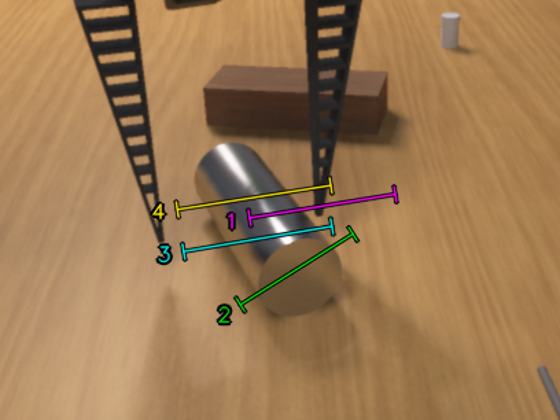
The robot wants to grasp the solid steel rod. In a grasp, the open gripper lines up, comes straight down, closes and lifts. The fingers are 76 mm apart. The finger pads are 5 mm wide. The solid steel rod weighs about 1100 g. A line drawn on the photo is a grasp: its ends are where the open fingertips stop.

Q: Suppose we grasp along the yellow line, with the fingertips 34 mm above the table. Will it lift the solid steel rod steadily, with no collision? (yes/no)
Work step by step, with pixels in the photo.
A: Open fingertips: (177, 209) and (330, 185)
Way in: clear.
The fingers overlap it by 5 mm from their tips.
They meet a corner or a slope.
That's too steep for friction to hold.
Answer: no
